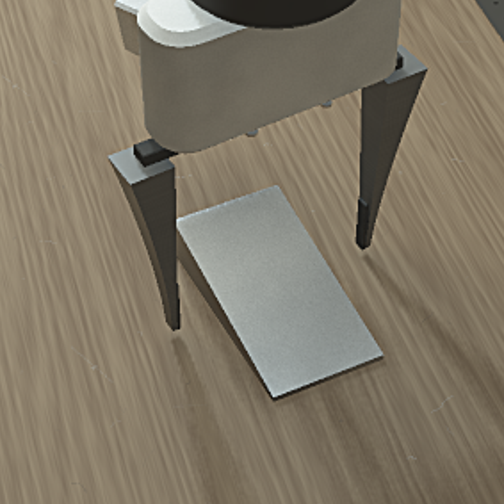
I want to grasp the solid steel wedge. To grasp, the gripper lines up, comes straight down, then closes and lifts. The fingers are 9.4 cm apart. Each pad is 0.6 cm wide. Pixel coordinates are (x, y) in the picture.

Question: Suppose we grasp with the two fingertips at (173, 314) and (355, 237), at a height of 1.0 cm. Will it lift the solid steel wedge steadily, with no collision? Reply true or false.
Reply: true
